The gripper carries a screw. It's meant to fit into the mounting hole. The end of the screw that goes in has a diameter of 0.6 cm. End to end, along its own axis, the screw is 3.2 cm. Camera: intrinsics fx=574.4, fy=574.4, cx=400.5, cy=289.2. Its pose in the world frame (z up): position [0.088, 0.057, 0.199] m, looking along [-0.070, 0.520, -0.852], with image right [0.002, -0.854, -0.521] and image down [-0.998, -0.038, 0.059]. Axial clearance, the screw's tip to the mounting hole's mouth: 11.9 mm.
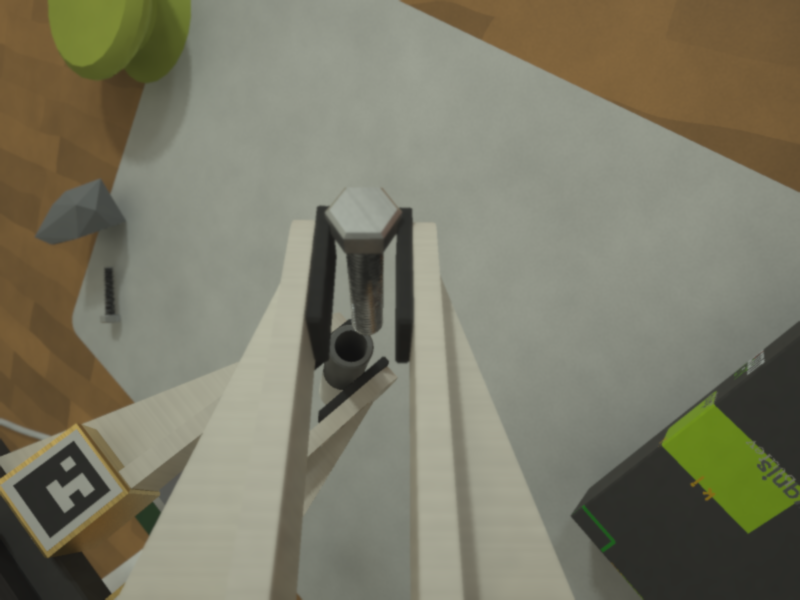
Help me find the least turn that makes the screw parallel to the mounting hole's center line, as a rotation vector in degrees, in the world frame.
[6, -6, -10]

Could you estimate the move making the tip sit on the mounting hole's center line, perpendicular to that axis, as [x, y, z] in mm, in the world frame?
[-1.0, 1.1, 1.7]

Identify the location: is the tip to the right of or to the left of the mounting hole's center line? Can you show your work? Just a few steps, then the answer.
Tip at (367, 322), mounting hole at (351, 346)
Gap along the axis ≈ 11.9 mm
Pushed straight in, it lands at (360, 340)
Its miss has a component of 7.0 px to the right
Scale that way ≈ 4.89 px/mm
Offset = 7.0 / 4.89 = 1.4 mm
=> right

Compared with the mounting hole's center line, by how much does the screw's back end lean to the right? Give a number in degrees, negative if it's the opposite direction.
-11

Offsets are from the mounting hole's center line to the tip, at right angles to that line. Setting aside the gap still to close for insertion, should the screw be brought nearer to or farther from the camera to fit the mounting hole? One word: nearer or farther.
nearer

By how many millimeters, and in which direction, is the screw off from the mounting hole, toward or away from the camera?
1.8 mm away from the camera

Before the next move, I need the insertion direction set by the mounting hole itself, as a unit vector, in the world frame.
[-0.43, 0.61, -0.67]

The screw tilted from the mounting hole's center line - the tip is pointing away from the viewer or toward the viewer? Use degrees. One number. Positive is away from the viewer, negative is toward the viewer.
-8

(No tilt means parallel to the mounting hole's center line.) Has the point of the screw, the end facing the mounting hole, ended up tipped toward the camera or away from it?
Toward the camera

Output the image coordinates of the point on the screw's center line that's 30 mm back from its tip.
(363, 219)

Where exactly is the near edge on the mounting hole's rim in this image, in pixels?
(345, 361)

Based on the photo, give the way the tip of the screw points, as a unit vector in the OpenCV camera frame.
[-0.03, 0.54, 0.84]

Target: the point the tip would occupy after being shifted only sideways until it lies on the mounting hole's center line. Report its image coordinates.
(357, 328)

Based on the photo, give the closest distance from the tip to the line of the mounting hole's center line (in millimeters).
2.3 mm
